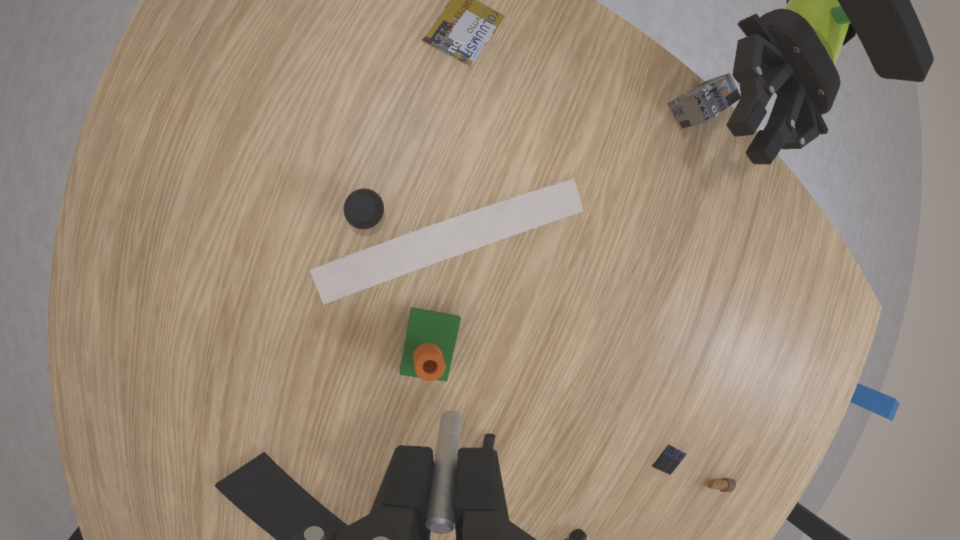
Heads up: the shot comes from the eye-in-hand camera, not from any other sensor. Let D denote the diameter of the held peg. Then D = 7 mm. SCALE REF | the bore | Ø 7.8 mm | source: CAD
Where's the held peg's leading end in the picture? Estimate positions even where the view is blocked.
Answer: (451, 416)
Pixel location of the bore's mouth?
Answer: (430, 367)
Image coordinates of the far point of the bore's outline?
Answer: (431, 373)
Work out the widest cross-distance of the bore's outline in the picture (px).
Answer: 15
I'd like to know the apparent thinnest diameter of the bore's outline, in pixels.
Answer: 14
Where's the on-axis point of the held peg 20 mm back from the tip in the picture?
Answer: (447, 457)
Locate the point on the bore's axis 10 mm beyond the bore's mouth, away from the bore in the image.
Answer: (431, 375)
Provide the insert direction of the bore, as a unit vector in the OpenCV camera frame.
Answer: [-0.21, -0.14, 0.97]
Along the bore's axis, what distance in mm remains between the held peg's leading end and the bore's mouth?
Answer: 71.0 mm
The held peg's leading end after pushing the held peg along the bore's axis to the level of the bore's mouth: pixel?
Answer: (432, 346)
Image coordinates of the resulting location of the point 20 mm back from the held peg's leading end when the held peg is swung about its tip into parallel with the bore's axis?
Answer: (461, 450)
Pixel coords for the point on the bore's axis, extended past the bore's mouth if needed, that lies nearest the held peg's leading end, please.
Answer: (447, 443)
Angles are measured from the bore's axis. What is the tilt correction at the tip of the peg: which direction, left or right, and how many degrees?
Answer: Left, 13°
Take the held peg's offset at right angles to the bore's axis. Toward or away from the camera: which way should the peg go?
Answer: Away from the camera
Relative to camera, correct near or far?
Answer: Far
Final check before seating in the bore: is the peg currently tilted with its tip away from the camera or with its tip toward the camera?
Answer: It is tilted with its tip 5° toward the camera.
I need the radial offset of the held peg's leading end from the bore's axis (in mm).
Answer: 11.4
